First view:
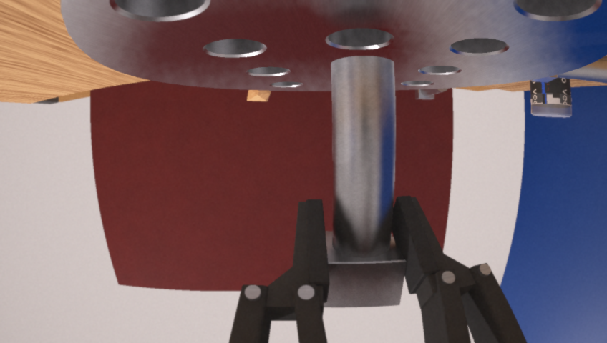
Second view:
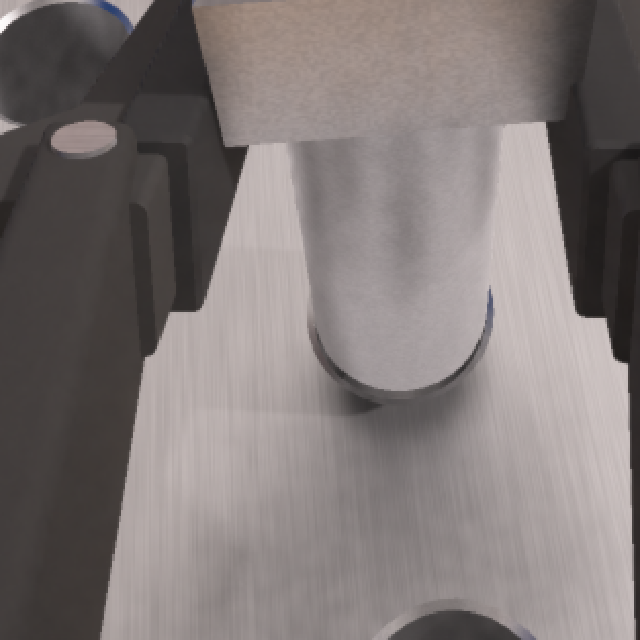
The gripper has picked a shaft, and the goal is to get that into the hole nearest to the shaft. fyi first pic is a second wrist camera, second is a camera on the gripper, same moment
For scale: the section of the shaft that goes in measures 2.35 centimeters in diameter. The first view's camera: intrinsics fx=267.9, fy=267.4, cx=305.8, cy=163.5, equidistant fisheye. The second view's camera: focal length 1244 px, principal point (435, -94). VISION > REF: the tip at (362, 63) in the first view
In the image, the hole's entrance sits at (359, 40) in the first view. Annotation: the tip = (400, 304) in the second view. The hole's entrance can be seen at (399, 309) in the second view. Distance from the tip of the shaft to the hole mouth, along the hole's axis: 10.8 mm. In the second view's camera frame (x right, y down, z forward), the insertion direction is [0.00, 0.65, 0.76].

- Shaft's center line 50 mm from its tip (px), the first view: (363, 195)
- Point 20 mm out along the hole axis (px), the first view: (362, 89)
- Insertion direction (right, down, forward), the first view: [-0.02, -0.99, -0.14]
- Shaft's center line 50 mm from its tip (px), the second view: (393, 111)
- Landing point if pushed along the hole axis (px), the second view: (401, 335)
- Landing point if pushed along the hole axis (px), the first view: (361, 37)
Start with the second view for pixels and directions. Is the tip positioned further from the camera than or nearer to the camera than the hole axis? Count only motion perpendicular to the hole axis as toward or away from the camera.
Nearer
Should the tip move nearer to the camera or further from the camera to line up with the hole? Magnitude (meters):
Further, 0.0038 m
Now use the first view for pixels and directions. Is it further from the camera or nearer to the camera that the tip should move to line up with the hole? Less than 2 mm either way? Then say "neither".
Further
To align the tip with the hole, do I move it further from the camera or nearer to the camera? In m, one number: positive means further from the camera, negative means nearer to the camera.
0.0038
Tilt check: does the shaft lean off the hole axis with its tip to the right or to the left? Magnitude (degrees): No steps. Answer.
0°
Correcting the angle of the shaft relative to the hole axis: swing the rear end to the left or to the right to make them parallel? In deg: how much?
0°
